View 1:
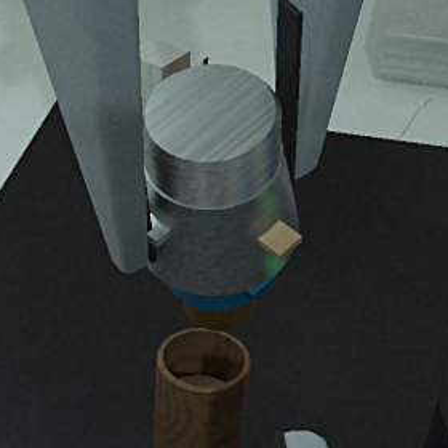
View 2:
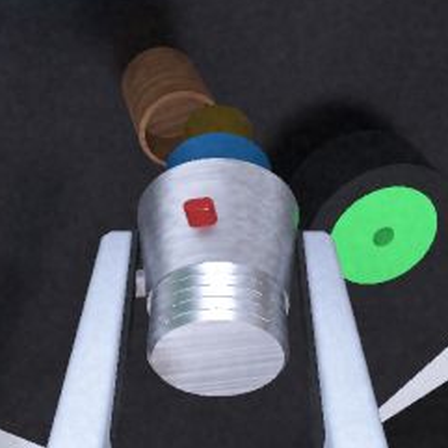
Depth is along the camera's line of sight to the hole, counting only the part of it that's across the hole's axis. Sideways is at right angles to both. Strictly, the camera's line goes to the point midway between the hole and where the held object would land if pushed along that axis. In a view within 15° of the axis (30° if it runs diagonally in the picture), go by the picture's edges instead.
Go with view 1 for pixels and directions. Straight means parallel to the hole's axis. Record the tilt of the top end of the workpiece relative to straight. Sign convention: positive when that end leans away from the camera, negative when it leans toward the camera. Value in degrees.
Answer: -18°
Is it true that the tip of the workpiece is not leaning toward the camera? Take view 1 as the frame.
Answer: Yes
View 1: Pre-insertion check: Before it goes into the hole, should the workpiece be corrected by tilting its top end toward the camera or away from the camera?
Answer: Its top end should be tilted 18° away from the camera.
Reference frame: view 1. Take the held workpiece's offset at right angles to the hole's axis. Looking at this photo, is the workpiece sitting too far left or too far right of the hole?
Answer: It's sitting too far right.
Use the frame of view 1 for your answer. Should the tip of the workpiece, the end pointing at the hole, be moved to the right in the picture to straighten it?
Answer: No
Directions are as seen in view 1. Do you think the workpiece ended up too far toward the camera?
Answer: No
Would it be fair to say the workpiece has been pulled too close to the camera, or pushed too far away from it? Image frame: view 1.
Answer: pushed
